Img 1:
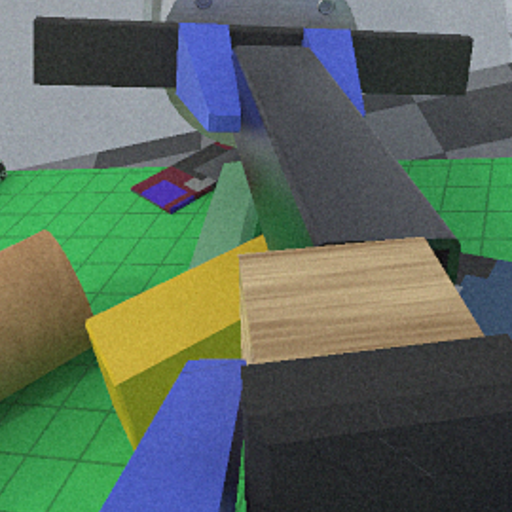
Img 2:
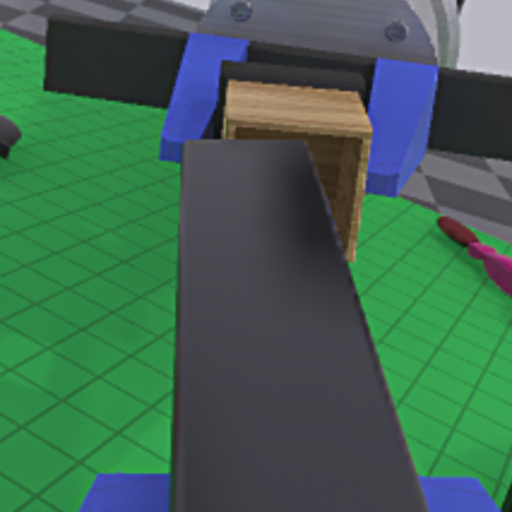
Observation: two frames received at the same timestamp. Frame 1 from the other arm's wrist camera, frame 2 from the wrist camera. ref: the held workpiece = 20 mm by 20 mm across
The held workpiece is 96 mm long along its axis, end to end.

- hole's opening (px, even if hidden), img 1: [332, 325]
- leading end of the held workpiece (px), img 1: [382, 307]
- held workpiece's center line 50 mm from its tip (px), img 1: [307, 158]
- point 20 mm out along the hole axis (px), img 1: [306, 246]
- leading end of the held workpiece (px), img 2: [244, 199]
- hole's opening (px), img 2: [292, 191]
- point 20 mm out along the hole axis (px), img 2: [300, 245]
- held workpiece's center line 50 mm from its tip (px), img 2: [267, 377]
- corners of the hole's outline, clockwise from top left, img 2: [235, 126], [363, 138], [346, 255], [223, 243]
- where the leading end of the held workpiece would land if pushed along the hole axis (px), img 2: [244, 190]
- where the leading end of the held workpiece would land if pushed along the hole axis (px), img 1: [389, 323]
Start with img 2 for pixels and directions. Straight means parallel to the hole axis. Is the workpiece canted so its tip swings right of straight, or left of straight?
Left
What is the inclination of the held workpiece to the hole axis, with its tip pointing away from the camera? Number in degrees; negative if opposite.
0
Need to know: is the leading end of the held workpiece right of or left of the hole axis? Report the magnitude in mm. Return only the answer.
left, 8 mm
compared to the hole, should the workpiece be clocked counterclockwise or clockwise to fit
clockwise
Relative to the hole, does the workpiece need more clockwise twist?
Yes.
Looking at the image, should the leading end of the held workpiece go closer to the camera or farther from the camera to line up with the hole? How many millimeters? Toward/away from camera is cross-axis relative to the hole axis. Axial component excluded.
farther, 1 mm
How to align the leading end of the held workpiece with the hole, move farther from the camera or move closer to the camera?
farther
